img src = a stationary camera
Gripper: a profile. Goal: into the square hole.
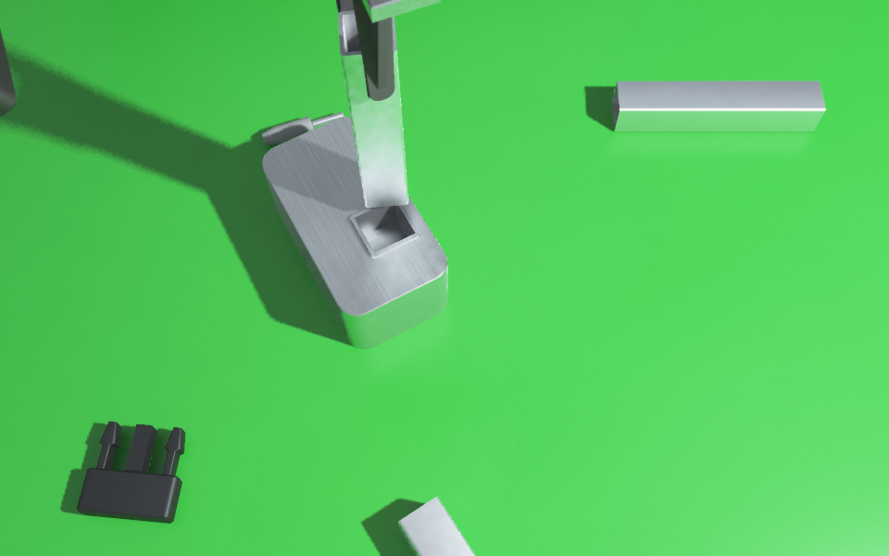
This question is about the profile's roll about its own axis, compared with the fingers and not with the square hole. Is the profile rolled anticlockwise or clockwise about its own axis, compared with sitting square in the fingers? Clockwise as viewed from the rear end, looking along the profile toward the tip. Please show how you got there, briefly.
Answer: Across its tip, its midline runs from [364, 189] to [407, 185]
Square in the fingers, that would run from [365, 194] to [406, 180]
So it's rolled about 16° clockwise
Answer: Clockwise
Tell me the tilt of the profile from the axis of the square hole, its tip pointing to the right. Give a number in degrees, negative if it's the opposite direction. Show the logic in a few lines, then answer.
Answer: Tip at [385, 187]
50 mm back along its center line: [378, 124]
If it were straight, that would be at [377, 122]
The difference has a component of 0.8 px to the right
At about 2.43 px/mm, that's 0.8 / 2.43 = 0.3 mm
Its rear end leans asin(0.3 / 50) = 0° that way
Answer: 0
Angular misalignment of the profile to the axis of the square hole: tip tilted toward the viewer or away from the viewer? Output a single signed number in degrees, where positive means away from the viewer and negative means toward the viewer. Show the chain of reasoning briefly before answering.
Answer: If it were straight, the profile would be seen about 32° from end-on
It's seen about 31° from end-on
Its rear end leans 32 - 31 = 1° toward the viewer, so its tip points away from the viewer
Answer: 1
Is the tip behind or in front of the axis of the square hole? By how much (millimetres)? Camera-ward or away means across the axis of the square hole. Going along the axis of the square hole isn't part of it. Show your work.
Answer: Tip at [385, 187], square hole at [384, 225]
Gap along the axis ≈ 10.3 mm
Pushed straight in, it lands at [387, 199]
Its miss has a component of 25.6 px away from the viewer
Scale that way ≈ 1.85 px/mm
Offset = 25.6 / 1.85 = 13.8 mm
Answer: Behind, 13.8 mm
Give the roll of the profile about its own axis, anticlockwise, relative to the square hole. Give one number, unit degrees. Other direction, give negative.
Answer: -24
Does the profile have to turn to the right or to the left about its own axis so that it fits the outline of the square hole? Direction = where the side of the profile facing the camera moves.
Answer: Right
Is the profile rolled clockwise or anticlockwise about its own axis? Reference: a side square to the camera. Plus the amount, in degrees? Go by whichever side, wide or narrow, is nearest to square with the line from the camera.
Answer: Clockwise, 2 degrees
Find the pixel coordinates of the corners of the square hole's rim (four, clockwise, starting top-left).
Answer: [354, 217], [394, 198], [415, 233], [374, 252]
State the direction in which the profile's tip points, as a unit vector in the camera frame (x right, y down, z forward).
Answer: [0.00, 0.43, 0.90]
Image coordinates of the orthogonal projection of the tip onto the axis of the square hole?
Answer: [383, 214]
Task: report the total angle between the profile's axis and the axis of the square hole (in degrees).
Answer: 1 degree
